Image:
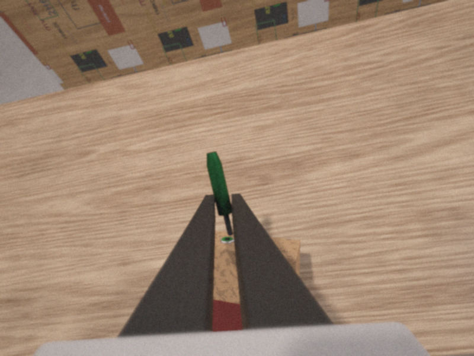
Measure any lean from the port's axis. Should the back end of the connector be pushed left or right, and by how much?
Right, 11°
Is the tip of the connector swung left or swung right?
It's swung right.
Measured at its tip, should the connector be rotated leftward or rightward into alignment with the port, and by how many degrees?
Leftward, 11°
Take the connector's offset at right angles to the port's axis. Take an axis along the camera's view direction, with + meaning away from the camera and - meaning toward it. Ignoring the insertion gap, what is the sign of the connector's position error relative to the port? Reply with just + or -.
-
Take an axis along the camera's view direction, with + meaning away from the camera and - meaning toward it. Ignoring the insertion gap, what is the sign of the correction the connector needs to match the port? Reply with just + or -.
+
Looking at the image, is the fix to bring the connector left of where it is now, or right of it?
The fix is to bring it left.
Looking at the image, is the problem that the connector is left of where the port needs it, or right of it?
It's right of it.
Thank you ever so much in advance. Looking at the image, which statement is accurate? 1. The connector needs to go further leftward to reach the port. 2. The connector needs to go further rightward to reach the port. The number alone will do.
1
